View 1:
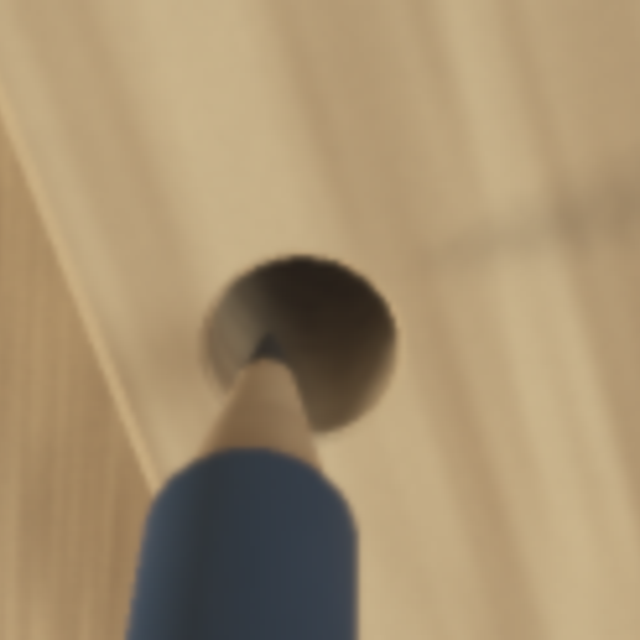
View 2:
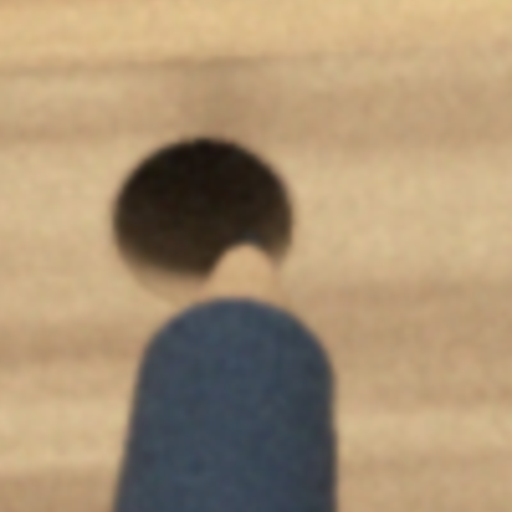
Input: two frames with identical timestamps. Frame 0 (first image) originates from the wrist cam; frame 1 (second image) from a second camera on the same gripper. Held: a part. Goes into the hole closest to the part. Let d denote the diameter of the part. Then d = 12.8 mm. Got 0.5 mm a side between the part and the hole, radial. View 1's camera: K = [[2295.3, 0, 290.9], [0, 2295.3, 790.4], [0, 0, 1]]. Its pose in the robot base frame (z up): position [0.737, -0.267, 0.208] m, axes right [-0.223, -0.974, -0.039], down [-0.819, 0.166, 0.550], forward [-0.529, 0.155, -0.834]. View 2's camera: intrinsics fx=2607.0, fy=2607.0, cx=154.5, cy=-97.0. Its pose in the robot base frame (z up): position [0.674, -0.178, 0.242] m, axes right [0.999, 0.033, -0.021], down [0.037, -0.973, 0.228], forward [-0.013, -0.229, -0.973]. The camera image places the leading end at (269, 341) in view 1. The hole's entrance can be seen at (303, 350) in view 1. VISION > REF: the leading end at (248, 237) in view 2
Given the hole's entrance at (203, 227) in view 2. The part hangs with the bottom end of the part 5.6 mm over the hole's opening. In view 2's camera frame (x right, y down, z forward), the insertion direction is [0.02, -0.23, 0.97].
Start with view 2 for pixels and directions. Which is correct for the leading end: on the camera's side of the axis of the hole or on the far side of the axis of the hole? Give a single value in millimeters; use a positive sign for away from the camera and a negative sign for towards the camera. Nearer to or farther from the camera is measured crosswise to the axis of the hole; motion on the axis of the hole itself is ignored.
-1.2

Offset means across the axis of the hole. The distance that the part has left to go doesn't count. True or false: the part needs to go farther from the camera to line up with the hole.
True

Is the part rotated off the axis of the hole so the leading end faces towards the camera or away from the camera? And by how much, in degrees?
0 deg

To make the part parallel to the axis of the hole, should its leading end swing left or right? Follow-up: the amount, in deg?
left, 3 deg

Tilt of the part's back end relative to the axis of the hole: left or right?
left
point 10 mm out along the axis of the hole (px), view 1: (297, 407)
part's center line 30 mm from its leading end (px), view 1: (249, 561)
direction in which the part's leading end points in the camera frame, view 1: [0.03, -0.59, 0.81]
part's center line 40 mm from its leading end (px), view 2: (228, 474)
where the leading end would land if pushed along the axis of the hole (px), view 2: (247, 211)
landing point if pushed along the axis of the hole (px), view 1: (273, 311)

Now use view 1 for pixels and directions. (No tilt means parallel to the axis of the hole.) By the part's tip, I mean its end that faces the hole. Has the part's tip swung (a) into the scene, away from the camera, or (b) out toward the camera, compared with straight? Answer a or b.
b

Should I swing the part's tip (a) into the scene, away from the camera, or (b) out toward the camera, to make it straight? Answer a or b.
a
